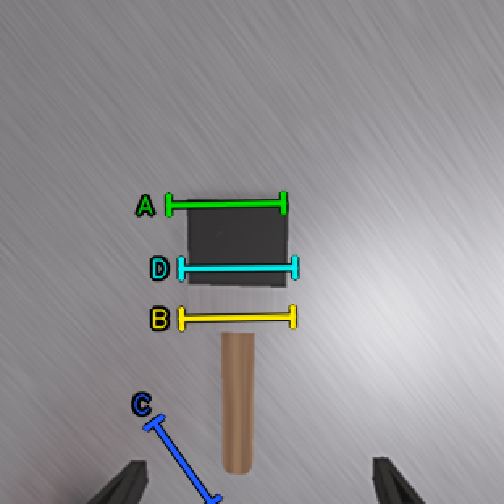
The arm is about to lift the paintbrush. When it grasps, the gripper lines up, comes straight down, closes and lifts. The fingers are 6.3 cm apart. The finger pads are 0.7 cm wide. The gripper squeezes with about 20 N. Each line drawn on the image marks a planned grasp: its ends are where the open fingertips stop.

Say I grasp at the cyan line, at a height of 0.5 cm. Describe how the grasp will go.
It's held firmly, and lifts cleanly.
